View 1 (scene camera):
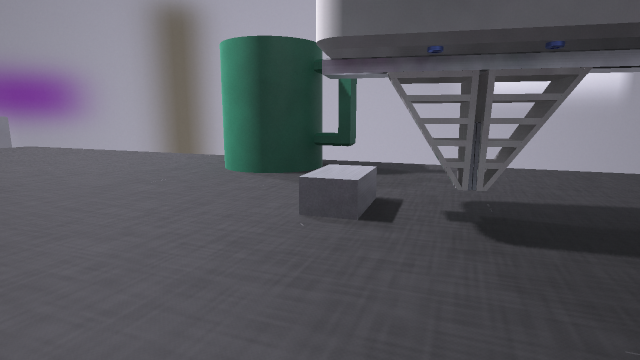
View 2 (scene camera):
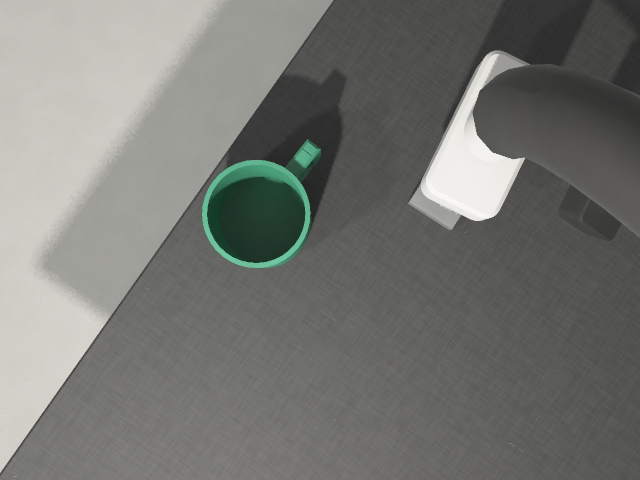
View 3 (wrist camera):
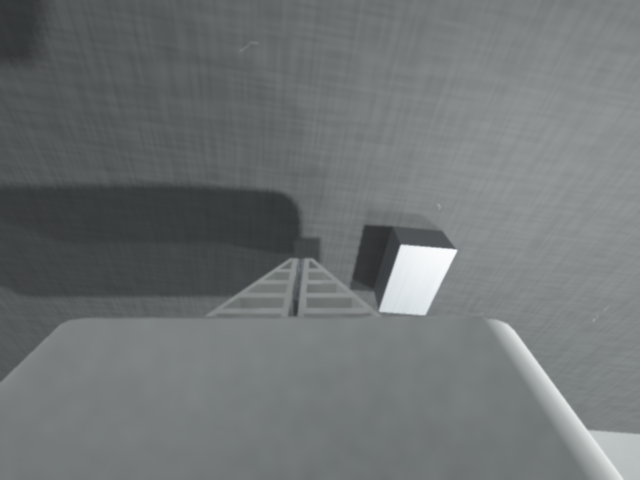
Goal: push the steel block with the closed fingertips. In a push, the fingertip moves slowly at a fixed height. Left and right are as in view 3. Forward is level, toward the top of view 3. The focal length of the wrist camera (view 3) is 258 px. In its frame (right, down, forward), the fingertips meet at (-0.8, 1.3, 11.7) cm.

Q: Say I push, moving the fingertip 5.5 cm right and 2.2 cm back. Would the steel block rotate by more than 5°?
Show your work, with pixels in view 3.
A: The push goes from (302, 268) to (413, 303).
In view 3, it goes mostly right.
The center of mass is at (409, 272). Projected to the push's height, it's at (411, 277).
The push's line passes below the center of mass.
Pushing right, below the center of mass, turns it counterclockwise.
Answer: Yes

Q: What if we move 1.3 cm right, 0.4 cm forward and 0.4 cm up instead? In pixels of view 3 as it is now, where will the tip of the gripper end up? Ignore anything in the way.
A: (331, 268)
